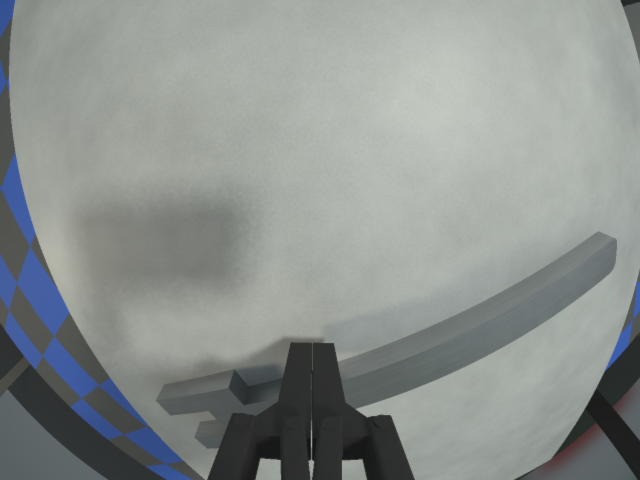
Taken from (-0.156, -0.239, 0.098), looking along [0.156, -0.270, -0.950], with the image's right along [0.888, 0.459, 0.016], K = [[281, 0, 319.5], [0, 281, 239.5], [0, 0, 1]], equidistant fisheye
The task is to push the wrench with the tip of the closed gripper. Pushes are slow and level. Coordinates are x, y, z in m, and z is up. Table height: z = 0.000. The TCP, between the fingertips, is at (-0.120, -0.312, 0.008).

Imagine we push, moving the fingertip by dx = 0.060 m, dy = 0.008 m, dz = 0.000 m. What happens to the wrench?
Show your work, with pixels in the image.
The push goes from (312, 356) to (429, 380).
In the image, it goes mostly right.
The center of mass is at (390, 371).
The push's line passes through the center of mass.
Pushing right, through the center of mass, slides it with almost no turn.
Answer: It slides along with almost no turn.

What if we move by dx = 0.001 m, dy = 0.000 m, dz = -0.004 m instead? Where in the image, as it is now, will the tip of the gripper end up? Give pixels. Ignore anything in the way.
(313, 351)

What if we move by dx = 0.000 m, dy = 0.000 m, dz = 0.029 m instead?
(311, 410)

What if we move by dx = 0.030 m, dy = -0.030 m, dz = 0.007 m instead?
(339, 423)

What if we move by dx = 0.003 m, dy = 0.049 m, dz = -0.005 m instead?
(378, 259)
